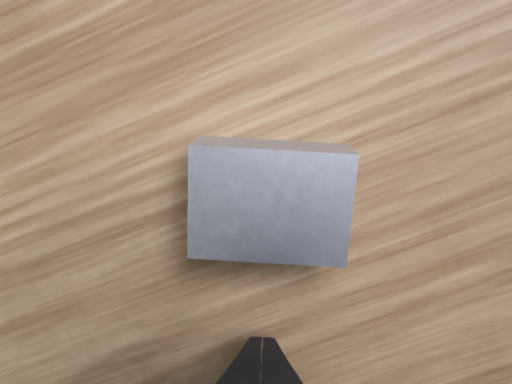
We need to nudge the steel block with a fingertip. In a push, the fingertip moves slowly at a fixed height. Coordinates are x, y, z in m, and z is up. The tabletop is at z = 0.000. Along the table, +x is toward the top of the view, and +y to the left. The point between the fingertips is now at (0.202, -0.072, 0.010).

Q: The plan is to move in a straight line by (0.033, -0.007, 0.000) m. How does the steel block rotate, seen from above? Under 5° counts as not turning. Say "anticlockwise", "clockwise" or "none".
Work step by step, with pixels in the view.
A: The push goes from (262, 344) to (289, 236).
In the view, it goes mostly up.
The center of mass is at (269, 199).
The push's line passes right of the center of mass.
Pushing up, right of the center of mass, turns it counterclockwise.
Answer: anticlockwise
